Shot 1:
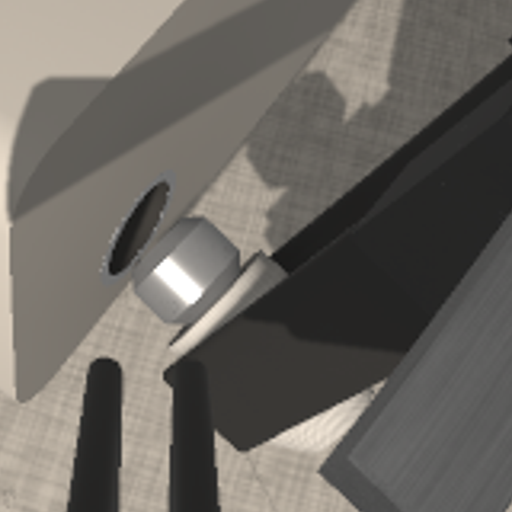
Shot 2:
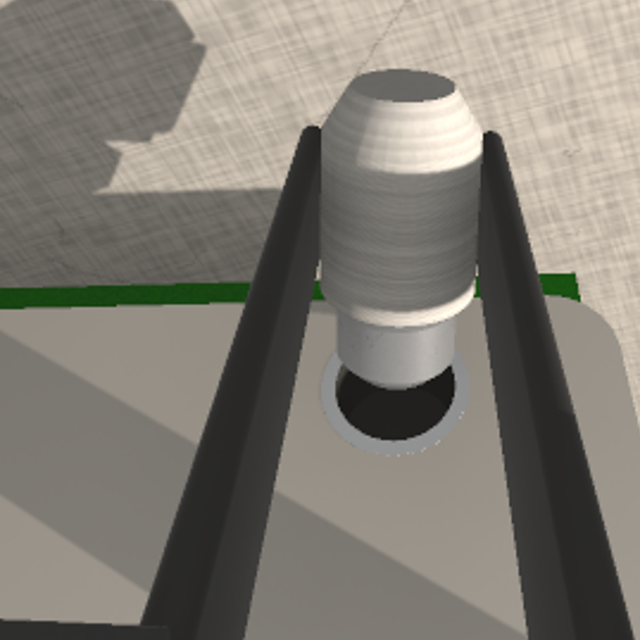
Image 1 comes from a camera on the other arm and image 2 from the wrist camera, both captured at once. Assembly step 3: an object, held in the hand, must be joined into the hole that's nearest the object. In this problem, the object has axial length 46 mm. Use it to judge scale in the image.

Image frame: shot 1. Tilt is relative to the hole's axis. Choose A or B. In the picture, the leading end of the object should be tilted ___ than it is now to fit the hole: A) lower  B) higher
A
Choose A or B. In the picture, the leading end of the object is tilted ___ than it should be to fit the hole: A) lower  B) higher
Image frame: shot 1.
B
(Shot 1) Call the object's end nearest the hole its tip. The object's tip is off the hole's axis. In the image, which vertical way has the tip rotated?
Up
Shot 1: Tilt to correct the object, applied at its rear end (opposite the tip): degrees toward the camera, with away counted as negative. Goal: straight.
14°
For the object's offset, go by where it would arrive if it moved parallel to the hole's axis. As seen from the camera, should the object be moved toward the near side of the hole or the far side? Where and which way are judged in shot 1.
near
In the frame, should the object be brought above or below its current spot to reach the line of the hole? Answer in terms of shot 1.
Above
